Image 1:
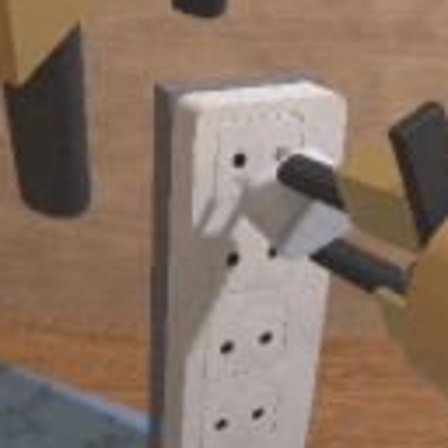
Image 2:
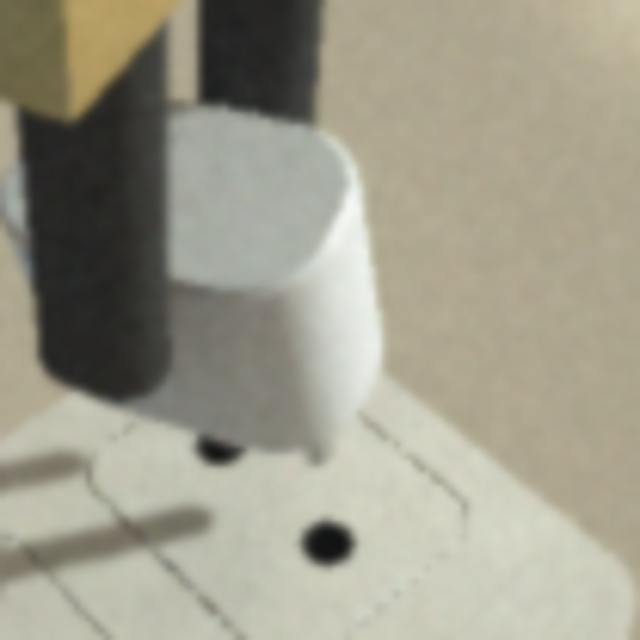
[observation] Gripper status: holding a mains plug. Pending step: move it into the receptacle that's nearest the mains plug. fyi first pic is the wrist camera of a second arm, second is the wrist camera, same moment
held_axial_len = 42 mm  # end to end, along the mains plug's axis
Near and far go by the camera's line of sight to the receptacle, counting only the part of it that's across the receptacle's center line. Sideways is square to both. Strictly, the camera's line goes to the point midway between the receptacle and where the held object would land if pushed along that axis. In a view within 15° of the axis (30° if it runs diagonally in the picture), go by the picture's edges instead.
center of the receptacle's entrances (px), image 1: [261, 157]
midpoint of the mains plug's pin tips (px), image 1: [260, 165]
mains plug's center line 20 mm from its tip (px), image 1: [288, 190]
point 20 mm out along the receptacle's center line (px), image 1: [289, 174]
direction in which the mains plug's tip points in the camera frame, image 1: [-0.37, -0.41, 0.83]
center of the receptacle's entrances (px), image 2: [272, 492]
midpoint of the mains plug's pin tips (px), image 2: [242, 428]
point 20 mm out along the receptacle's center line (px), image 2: [265, 382]
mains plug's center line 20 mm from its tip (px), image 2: [212, 325]
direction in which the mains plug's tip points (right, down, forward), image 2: [0.19, 0.59, 0.78]
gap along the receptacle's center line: 7.6 mm
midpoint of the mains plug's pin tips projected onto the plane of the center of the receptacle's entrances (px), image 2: [245, 468]
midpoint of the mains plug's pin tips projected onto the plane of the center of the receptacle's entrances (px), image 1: [250, 158]
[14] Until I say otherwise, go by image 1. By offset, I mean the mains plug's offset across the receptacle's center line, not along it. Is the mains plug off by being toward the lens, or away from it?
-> Toward the lens, 4.0 mm.
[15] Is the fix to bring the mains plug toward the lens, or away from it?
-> Away from the lens, 4.0 mm.
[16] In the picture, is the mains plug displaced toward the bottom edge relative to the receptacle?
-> Yes
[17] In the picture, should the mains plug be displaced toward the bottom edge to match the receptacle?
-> No
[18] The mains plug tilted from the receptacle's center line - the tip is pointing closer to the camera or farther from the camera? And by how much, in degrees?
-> 4° closer
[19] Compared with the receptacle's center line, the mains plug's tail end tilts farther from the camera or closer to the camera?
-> farther
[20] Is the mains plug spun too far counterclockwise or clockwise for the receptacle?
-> Counterclockwise
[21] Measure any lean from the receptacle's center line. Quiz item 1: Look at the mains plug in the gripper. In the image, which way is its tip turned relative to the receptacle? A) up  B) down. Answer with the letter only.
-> A
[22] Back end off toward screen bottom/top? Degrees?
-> Toward screen bottom, 7°
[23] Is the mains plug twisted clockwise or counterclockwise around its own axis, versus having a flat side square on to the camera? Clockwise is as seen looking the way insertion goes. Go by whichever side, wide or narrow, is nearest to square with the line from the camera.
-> clockwise
